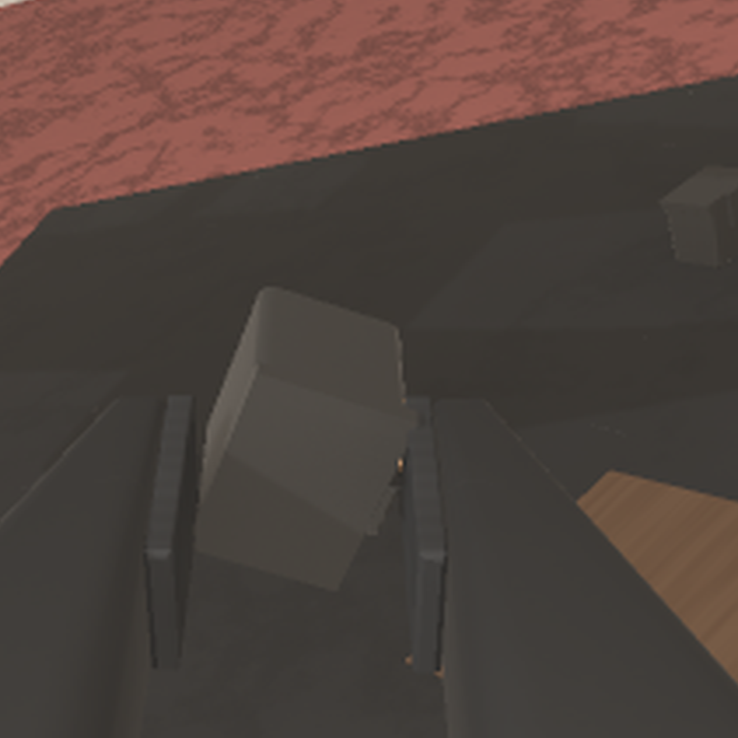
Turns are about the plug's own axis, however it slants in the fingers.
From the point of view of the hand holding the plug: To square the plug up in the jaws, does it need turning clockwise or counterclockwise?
counterclockwise
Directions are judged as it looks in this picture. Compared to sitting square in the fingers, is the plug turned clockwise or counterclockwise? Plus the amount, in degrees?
clockwise, 20.0°
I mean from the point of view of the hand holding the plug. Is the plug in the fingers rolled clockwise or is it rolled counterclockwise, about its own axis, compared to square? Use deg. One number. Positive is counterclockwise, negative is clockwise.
-20.0
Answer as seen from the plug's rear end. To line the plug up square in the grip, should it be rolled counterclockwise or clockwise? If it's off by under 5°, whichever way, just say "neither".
counterclockwise
